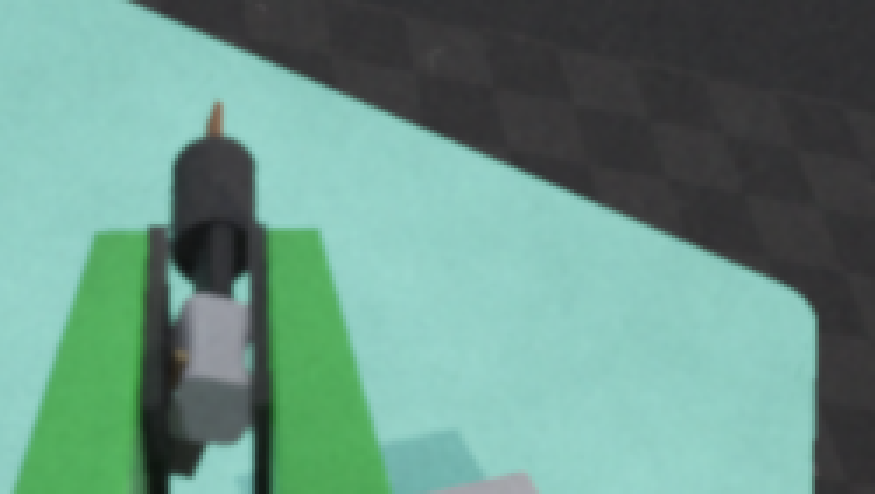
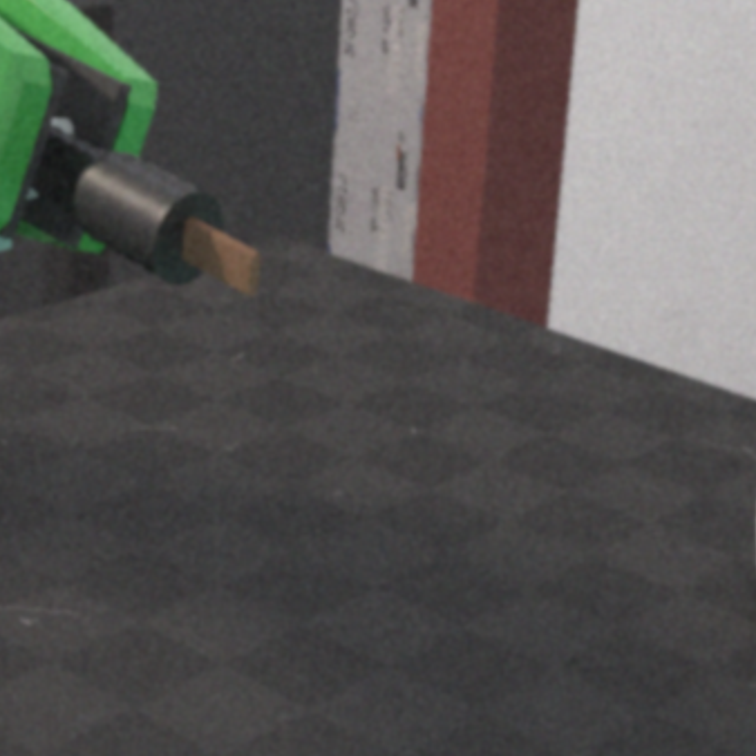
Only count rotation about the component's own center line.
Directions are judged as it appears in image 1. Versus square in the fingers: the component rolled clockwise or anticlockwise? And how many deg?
Clockwise, 18°
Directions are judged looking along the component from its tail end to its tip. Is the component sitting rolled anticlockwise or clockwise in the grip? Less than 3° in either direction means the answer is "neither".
Clockwise
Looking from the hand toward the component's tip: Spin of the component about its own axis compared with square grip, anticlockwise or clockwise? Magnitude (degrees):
Clockwise, 18°
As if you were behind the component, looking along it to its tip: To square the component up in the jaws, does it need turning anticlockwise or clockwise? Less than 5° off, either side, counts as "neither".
Anticlockwise
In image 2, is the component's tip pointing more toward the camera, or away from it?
Toward
